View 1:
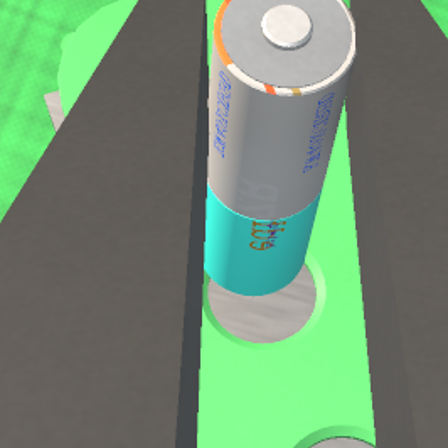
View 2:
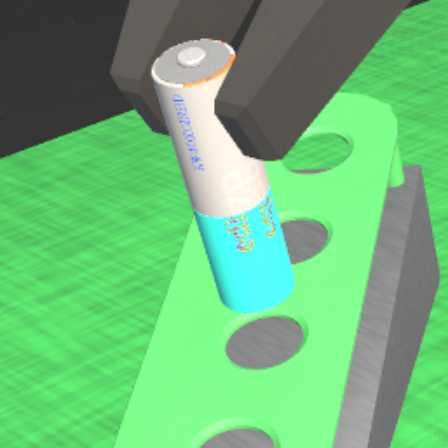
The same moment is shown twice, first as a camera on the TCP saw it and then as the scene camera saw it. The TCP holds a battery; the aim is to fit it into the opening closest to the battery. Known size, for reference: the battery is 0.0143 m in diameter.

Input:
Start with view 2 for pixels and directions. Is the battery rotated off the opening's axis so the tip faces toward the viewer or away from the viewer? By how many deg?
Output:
1° toward
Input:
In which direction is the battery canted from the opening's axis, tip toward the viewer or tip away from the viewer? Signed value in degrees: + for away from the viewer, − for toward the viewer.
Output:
-1
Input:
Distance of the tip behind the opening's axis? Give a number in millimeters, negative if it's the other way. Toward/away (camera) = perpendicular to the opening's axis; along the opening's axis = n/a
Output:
-1.6
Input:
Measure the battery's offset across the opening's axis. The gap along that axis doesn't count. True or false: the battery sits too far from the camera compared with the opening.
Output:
False
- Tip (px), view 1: (251, 246)
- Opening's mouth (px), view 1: (262, 289)
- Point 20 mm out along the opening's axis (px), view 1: (271, 225)
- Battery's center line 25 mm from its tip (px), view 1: (266, 154)
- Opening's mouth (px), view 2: (263, 337)
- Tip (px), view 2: (257, 288)
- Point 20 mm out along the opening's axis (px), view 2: (240, 259)
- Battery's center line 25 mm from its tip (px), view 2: (226, 181)
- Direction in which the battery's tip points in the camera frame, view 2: [0.13, 0.76, 0.64]
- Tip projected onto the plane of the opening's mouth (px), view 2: (272, 340)
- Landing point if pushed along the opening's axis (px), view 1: (247, 287)
